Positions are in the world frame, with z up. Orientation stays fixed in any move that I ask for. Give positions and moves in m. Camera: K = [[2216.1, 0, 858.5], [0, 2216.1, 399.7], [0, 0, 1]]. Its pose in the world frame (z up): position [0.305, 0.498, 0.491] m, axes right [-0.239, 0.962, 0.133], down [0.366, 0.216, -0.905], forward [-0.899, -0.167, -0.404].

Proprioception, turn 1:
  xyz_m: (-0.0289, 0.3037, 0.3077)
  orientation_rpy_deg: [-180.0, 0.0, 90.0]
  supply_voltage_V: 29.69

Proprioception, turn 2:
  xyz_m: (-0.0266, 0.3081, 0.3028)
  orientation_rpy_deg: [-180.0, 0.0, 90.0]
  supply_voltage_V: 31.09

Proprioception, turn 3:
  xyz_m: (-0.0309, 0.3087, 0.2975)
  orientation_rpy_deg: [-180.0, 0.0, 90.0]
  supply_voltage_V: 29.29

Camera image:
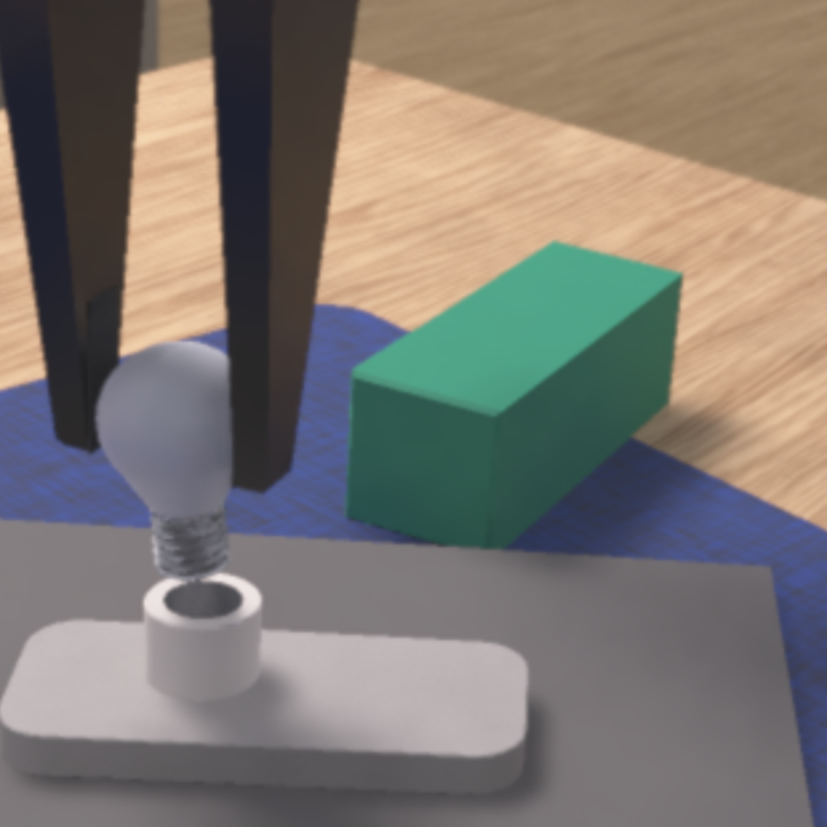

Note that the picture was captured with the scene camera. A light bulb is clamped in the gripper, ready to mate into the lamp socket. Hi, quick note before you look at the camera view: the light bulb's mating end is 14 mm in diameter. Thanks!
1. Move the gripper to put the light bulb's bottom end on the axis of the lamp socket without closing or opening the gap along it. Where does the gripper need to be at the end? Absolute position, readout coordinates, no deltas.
(-0.0344, 0.3091, 0.2975)

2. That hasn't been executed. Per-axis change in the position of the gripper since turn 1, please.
(-0.0020, 0.0050, -0.0102)

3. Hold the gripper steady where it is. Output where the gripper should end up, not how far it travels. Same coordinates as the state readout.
(-0.0309, 0.3087, 0.2975)
